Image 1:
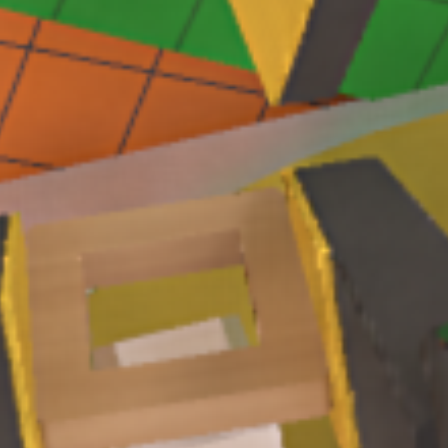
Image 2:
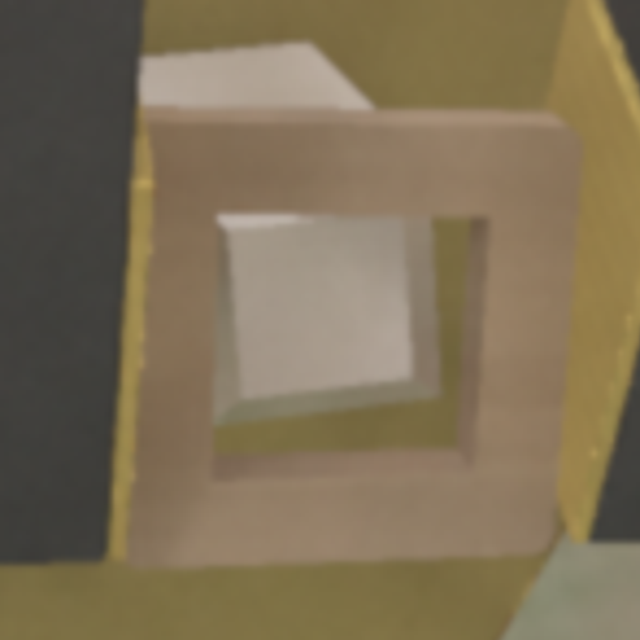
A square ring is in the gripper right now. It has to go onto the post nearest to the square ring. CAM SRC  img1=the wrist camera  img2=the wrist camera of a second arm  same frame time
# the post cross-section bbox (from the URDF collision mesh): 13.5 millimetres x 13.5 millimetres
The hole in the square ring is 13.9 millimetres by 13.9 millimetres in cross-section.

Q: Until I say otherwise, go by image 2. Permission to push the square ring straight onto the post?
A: Not yet. Roll the square ring 6 degrees anticlockwise, as seen from its tail end. Then guide it straight on.
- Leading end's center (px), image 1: (173, 334)
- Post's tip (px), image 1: (179, 369)
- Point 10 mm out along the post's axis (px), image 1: (165, 280)
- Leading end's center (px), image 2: (335, 326)
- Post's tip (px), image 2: (322, 305)
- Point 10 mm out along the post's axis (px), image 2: (357, 360)
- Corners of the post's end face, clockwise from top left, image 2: (227, 229), (402, 210), (412, 378), (242, 399)
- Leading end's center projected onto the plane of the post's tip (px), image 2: (322, 305)
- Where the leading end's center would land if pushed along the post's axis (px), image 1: (179, 369)
